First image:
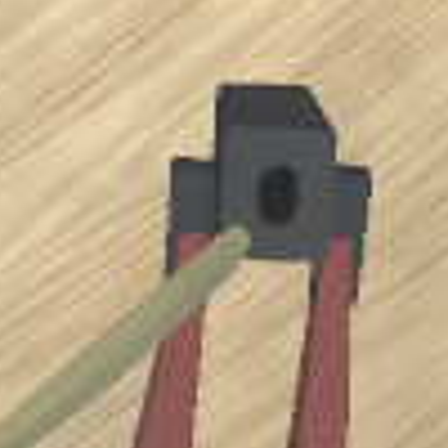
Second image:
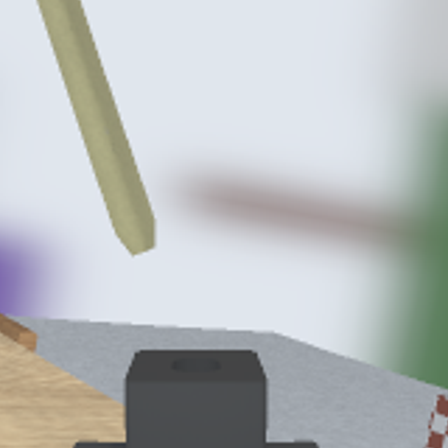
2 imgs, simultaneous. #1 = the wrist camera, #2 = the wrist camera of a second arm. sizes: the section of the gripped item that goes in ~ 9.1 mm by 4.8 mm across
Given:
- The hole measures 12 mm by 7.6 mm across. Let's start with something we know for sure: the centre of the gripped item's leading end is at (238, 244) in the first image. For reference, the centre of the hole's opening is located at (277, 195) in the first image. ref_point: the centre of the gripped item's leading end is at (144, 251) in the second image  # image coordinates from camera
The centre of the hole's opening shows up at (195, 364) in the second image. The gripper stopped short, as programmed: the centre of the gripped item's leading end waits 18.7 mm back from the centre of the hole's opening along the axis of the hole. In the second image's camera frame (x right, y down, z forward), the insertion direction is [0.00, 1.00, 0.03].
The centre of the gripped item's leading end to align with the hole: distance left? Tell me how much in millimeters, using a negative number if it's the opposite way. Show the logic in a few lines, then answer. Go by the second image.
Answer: Leading end at (144, 251), hole at (195, 364)
Gap along the axis ≈ 18.7 mm
Pushed straight in, it lands at (144, 370)
Its miss has a component of 51.0 px left
Scale that way ≈ 6.26 px/mm
Offset = 51.0 / 6.26 = 8.1 mm
Answer: -8.1

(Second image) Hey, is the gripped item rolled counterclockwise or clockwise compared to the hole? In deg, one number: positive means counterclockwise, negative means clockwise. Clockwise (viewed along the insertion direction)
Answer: -20

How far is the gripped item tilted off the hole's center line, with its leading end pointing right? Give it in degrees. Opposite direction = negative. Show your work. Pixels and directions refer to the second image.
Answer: Leading end at (144, 251)
30 mm back along its center line: (82, 70)
If it were straight, that would be at (144, 59)
The difference has a component of 62.4 px left
At about 6.37 px/mm, that's 62.4 / 6.37 = 9.8 mm
Its back end leans asin(9.8 / 30) = 19° that way, so its leading end points right
Answer: 19

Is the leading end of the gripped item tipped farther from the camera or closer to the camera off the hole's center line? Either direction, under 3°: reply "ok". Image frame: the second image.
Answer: ok

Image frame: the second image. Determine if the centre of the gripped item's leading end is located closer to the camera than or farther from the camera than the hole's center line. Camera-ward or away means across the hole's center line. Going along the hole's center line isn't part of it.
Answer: Closer

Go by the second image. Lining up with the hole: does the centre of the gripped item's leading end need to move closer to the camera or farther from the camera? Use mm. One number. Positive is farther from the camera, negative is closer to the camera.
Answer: 4.1
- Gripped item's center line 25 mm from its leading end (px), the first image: (193, 283)
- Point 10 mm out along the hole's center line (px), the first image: (281, 209)
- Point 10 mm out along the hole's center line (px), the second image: (195, 304)
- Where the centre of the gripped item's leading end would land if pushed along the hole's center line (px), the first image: (234, 216)

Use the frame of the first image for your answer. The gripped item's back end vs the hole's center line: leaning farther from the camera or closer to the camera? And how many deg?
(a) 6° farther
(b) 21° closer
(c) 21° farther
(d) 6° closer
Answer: d

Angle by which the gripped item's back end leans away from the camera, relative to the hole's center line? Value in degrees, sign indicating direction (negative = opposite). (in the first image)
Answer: -6
